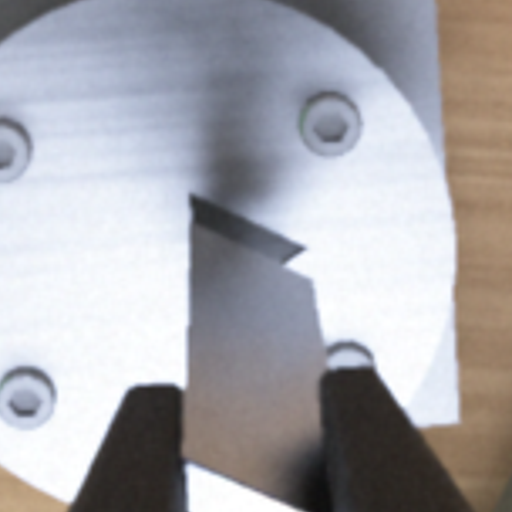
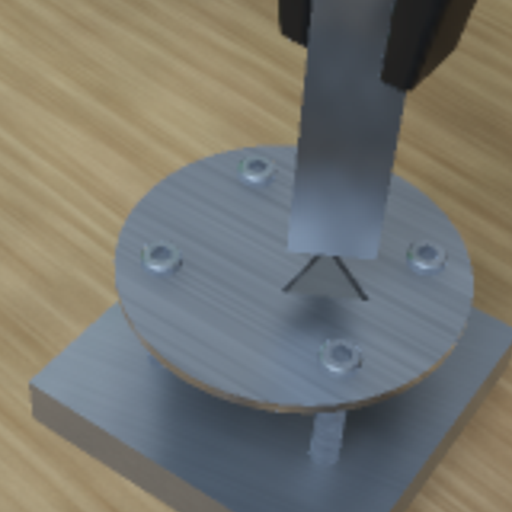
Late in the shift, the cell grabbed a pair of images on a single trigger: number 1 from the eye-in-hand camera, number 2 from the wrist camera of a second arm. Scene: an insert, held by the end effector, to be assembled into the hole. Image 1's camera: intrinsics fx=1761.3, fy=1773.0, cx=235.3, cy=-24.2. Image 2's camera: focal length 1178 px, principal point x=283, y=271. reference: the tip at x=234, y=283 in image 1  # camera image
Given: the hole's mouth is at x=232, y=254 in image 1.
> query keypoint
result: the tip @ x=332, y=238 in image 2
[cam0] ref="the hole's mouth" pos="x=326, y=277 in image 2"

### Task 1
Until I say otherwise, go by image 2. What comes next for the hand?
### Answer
It's lined up and straight, so slide it straight in.
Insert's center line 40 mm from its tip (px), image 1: x=242, y=460
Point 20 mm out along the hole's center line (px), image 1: x=236, y=323
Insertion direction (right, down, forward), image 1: [-0.02, -0.18, 0.98]
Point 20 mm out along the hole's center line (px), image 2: x=339, y=188
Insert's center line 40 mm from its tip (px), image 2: x=361, y=30
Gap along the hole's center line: 9.1 mm
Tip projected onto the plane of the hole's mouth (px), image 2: x=326, y=277
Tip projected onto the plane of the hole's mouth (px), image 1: x=232, y=254
